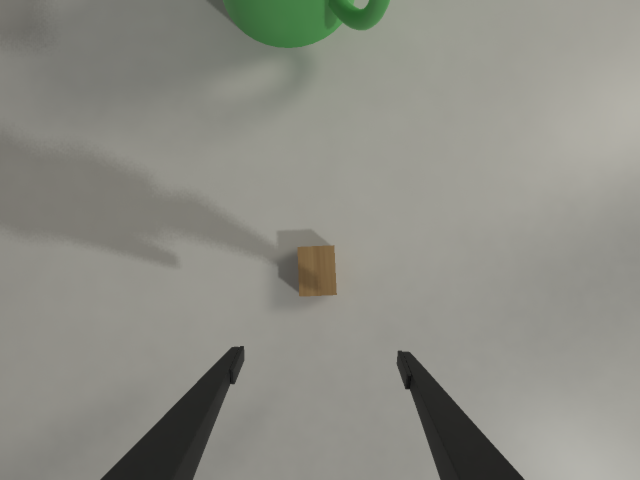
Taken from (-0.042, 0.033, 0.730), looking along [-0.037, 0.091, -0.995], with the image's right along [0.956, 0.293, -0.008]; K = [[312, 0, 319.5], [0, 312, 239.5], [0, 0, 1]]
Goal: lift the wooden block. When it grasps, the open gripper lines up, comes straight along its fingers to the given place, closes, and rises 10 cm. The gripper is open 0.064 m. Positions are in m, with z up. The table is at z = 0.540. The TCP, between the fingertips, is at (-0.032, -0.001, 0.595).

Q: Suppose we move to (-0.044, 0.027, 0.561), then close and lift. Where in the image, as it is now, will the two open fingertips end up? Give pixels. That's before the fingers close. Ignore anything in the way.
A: (255, 278) and (374, 282)

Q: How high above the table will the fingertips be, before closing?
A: 0.021 m

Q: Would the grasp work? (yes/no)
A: no
